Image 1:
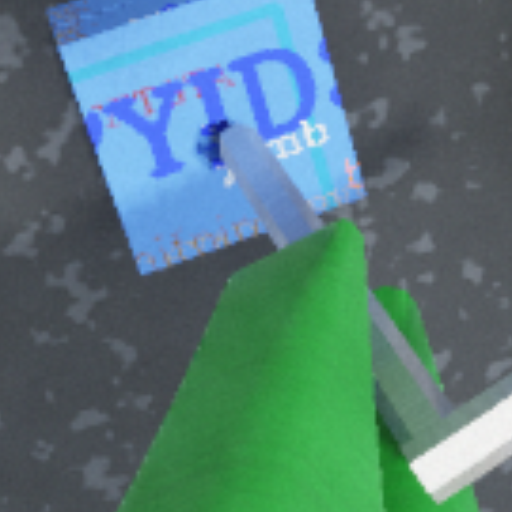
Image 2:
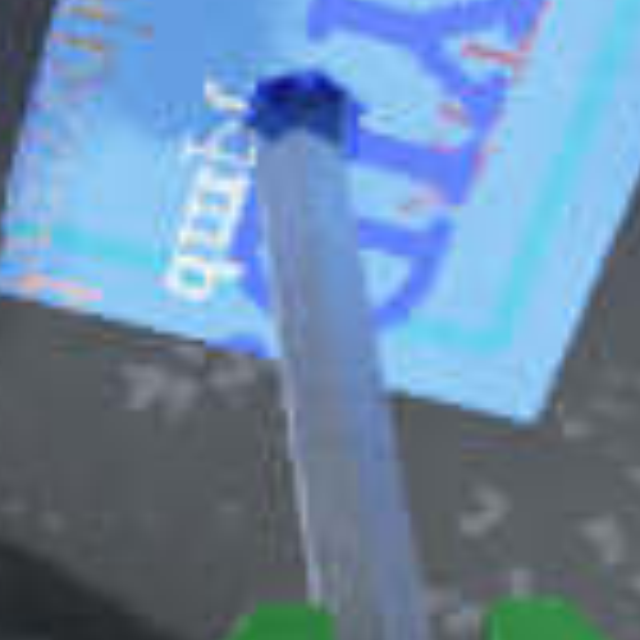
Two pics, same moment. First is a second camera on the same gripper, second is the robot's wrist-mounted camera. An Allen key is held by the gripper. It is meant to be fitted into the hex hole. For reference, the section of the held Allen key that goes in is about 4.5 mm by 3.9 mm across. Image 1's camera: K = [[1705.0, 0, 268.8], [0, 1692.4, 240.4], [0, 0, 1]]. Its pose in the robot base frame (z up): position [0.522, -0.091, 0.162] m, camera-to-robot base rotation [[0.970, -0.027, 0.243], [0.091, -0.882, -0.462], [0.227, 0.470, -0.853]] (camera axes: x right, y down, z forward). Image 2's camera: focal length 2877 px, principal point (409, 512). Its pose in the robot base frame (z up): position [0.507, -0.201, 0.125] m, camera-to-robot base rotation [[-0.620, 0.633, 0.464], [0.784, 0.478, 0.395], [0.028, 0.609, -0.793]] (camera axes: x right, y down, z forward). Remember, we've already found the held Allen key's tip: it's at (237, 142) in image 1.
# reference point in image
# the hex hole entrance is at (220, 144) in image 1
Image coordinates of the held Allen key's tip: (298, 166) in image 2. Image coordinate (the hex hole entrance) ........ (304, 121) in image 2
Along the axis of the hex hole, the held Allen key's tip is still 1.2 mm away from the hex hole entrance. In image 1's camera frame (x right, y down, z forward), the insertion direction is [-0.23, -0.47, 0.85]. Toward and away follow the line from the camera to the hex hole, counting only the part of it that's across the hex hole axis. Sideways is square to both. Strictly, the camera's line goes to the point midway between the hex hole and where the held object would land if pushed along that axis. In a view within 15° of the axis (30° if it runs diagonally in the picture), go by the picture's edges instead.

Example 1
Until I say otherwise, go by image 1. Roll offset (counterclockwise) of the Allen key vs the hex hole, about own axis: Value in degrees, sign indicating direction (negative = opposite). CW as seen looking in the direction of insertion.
+15
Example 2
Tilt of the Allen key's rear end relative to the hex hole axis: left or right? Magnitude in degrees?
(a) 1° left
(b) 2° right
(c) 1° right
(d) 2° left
b
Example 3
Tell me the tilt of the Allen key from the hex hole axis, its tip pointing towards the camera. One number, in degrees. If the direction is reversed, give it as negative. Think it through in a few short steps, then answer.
Tip at (237, 142)
50 mm back along its center line: (381, 358)
If it were straight, that would be at (379, 420)
The difference has a component of 52.6 px closer to the camera
At about 10.68 px/mm, that's 52.6 / 10.68 = 4.9 mm
Its rear end leans asin(4.9 / 50) = 6° that way, so its tip points farther from the camera
Final answer: -6
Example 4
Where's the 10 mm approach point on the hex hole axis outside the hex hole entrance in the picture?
(241, 188)
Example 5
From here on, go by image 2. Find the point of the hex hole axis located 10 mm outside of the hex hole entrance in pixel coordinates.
(304, 238)
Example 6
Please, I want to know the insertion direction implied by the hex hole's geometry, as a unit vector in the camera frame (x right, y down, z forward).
[-0.03, -0.61, 0.79]
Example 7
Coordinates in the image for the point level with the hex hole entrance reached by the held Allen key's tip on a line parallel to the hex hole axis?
(298, 152)
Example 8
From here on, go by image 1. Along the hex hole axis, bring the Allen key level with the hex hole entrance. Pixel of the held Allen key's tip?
(235, 136)
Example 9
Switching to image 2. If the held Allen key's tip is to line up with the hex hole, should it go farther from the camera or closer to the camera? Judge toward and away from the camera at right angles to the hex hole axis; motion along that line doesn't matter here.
Closer
